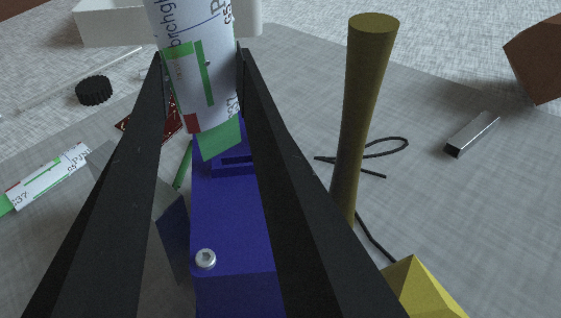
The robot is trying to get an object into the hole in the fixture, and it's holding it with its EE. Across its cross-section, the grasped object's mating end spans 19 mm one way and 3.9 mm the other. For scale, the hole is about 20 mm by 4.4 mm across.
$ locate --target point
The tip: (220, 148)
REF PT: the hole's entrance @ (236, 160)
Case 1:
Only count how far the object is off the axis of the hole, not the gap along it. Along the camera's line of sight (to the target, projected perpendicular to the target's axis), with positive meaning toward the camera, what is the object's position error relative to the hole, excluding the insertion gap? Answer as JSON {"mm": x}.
{"mm": -3.4}
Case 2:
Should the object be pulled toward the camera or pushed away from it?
pulled
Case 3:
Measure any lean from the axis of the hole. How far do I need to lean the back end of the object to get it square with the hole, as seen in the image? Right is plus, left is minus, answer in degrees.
2.2°
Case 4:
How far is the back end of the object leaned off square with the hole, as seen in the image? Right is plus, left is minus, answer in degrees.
-2.2°
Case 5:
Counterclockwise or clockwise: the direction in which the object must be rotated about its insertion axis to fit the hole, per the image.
clockwise
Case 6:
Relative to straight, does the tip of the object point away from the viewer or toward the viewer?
away
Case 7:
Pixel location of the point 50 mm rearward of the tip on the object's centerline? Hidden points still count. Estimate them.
(202, 65)
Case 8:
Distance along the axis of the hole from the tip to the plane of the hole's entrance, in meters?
0.0044 m
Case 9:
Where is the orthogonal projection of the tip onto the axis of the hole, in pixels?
(235, 152)
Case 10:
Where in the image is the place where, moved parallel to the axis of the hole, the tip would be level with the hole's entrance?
(221, 156)
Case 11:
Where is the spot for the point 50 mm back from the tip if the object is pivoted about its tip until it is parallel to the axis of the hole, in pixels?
(206, 40)
